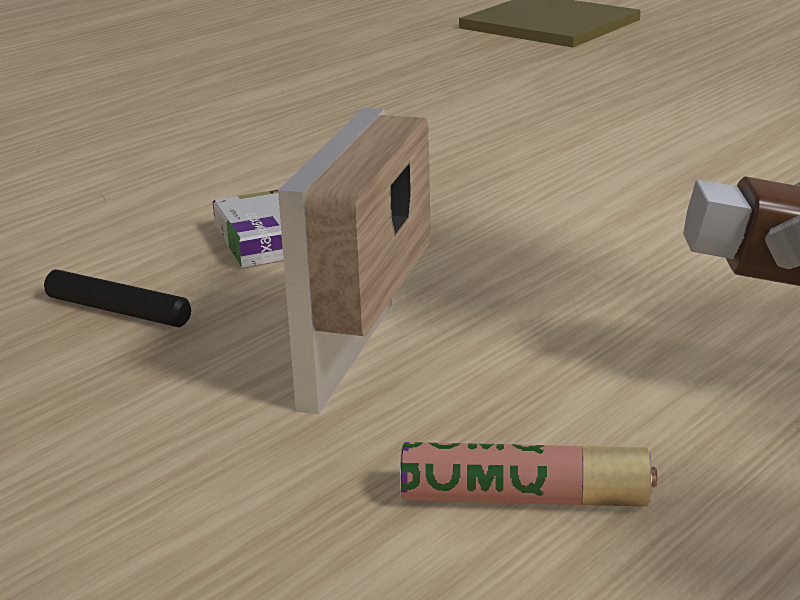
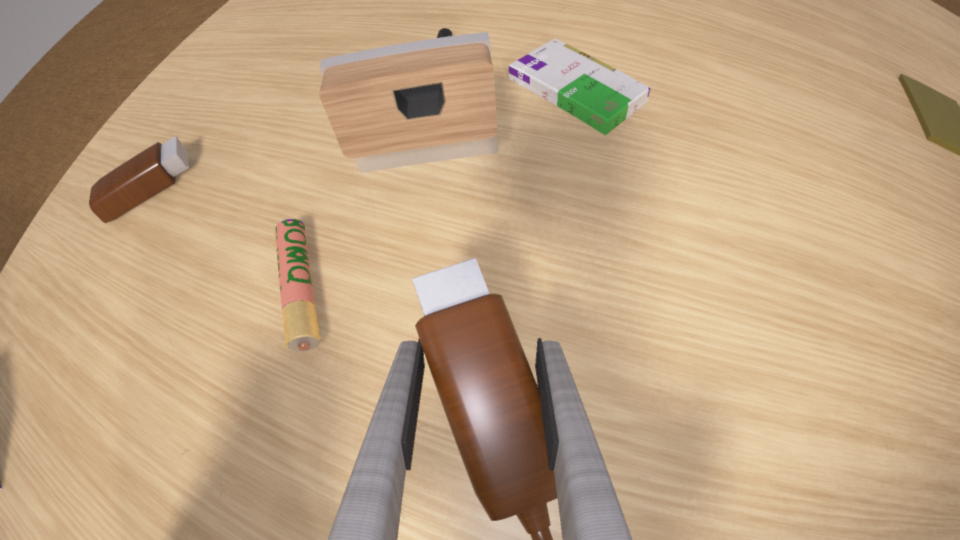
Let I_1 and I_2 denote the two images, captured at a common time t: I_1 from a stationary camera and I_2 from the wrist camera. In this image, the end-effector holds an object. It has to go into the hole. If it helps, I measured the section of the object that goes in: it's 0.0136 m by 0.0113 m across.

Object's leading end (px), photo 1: [693, 216]
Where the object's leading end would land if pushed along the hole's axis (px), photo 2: [432, 100]

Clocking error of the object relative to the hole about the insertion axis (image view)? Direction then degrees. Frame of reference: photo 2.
CW 4.5 deg
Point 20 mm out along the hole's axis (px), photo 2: [421, 149]
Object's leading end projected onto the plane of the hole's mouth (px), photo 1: [405, 193]
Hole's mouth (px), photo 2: [420, 102]
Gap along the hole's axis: 59.3 mm

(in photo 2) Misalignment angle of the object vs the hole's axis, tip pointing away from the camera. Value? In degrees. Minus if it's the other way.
-10.2

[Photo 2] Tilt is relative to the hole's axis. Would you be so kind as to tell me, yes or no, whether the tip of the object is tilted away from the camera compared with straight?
No
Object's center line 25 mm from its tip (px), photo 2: [484, 387]
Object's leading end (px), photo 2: [444, 276]

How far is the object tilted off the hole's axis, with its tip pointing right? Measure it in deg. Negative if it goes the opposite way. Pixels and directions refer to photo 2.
-14.6

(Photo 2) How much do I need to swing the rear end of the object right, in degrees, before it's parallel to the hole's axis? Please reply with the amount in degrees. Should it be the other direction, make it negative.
-14.6

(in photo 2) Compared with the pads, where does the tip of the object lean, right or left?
Left
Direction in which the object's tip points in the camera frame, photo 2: [-0.34, -0.89, 0.31]

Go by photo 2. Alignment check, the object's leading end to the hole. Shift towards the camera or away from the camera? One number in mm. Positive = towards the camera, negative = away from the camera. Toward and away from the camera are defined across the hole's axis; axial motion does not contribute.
-0.4
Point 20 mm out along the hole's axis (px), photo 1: [494, 207]
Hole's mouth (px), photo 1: [400, 199]

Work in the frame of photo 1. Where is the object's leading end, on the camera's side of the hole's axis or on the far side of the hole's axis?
Far side

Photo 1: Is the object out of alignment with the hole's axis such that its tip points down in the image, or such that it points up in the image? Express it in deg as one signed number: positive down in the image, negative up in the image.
-5.5

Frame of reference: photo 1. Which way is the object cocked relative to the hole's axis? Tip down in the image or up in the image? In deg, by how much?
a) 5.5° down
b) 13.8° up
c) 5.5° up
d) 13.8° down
c
